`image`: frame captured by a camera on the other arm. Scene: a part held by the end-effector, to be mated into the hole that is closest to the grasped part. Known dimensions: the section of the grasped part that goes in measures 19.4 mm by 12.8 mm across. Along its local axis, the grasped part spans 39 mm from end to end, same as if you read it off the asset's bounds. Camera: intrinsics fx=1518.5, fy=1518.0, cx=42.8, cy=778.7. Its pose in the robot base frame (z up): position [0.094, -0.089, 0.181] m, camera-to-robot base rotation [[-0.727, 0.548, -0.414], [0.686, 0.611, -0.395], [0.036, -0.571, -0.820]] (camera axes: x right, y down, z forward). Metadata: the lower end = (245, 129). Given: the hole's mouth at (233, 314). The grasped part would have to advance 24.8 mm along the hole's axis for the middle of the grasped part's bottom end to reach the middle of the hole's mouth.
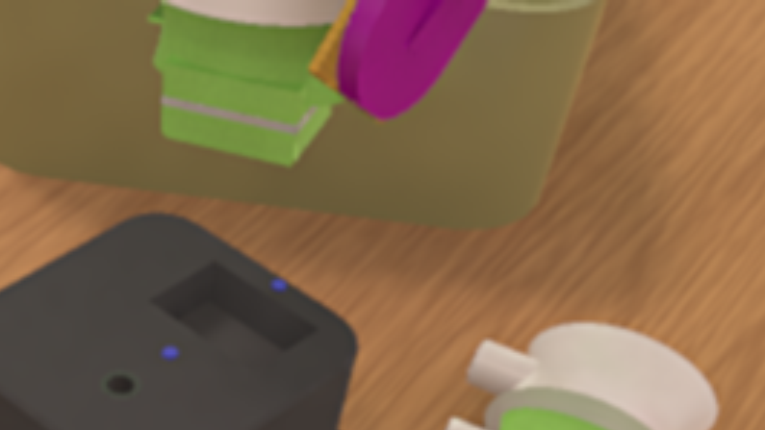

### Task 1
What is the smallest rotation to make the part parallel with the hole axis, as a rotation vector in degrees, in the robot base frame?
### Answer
[-5, -2, 0]
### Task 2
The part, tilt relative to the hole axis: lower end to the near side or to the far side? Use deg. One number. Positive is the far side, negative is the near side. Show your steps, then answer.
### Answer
If it were straight, the part would be seen about 59° from end-on
It's seen about 60° from end-on
Its back end leans 60 - 59 = 1° to the far side, so its lower end points to the near side
=> -1
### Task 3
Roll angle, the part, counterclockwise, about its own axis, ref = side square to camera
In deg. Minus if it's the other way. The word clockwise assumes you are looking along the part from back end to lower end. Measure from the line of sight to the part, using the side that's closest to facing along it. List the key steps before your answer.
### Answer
Across its lower end, its midline runs from (185, 115) to (308, 143)
Square to the camera, that would run from (178, 128) to (313, 130)
So it's rolled about 22° clockwise
=> -22
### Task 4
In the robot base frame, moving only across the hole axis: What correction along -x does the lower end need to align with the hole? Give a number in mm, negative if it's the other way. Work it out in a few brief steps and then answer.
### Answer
Move right ≈ 2.5 mm, along [-0.60, 0.80, 0.00]
Move to the far side ≈ -7.6 mm, along [-0.80, -0.60, 0.00]
x: 2.5 × -0.6 + -7.6 × -0.8 = 4.6 mm
=> -4.6
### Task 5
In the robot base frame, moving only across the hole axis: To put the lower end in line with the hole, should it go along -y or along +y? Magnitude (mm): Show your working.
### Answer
Move right ≈ 2.5 mm, along [-0.60, 0.80, 0.00]
Move to the far side ≈ -7.6 mm, along [-0.80, -0.60, 0.00]
y: 2.5 × 0.8 + -7.6 × -0.6 = 6.6 mm
=> +y, 6.6 mm
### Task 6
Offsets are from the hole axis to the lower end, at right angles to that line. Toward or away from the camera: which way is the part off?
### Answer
Away from the camera
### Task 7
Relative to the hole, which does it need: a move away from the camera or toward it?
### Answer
toward
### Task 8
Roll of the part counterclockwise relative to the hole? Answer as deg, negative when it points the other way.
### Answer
+18
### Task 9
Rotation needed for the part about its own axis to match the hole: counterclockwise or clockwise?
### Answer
clockwise
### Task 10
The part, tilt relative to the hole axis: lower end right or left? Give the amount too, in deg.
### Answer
right, 5 deg
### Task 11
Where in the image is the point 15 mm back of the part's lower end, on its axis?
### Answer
(251, 20)
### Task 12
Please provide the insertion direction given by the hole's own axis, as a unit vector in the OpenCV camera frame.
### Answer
[-0.04, 0.57, 0.82]
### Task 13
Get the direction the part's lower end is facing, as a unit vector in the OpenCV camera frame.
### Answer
[0.05, 0.61, 0.79]
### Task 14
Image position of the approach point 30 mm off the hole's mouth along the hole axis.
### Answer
(264, 128)
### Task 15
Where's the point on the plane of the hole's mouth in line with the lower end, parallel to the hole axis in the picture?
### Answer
(221, 280)
